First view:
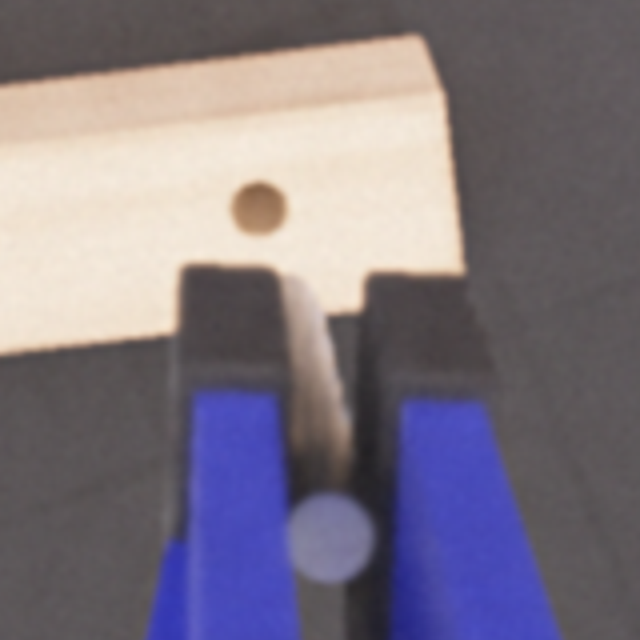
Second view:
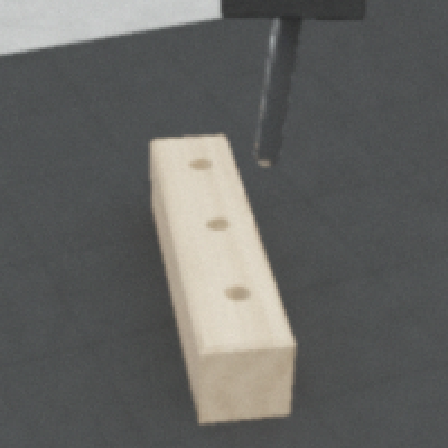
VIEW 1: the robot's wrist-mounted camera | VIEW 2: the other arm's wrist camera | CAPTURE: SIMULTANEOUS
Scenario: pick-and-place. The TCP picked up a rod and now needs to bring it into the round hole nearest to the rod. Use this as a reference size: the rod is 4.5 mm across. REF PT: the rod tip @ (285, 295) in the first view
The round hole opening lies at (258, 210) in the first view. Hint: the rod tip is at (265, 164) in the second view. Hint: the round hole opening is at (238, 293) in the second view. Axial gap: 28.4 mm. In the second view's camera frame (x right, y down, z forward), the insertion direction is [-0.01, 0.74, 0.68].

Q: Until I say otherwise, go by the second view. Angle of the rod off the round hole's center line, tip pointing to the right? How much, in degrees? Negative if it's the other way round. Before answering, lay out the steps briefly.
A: Tip at (265, 164)
20 mm back along its center line: (282, 56)
If it were straight, that would be at (271, 55)
The difference has a component of 11.3 px to the right
At about 6.11 px/mm, that's 11.3 / 6.11 = 1.8 mm
Its rear end leans asin(1.8 / 20) = 5° that way, so its tip points to the left
Final answer: -5

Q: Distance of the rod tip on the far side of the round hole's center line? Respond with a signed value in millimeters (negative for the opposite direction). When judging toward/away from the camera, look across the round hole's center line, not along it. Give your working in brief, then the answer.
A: The second view: tip at (265, 164), round hole at (238, 293)
The first view: tip at (285, 295), round hole at (258, 210)
Let g be the gap along the axis, d the offset away from the second view's camera, and s the offset to the right in the second view
s ≈ 4.1 mm
In the second view it looks 22.7 mm out along the axis: 0.81 g + 0.59 d - 0.01 s = 22.7
In the first view it looks 1.2 mm across the axis (right is positive): -0.98 d + 0.18 s = 1.2
Solving: g = 28.4 mm, d = -0.5 mm
Final answer: -0.5
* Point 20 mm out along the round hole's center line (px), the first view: (268, 303)
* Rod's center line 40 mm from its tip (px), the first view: (324, 513)
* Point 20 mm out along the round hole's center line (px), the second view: (241, 203)
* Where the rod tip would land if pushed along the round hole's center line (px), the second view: (259, 295)
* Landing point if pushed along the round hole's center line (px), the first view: (269, 164)

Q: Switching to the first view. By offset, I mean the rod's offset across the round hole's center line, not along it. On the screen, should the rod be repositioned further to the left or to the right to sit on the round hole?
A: It should be repositioned further to the left.

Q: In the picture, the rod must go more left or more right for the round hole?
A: More left

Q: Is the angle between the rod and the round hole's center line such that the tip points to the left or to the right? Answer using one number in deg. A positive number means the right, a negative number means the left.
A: -1

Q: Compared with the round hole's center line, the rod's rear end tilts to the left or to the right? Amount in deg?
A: Right, 1°
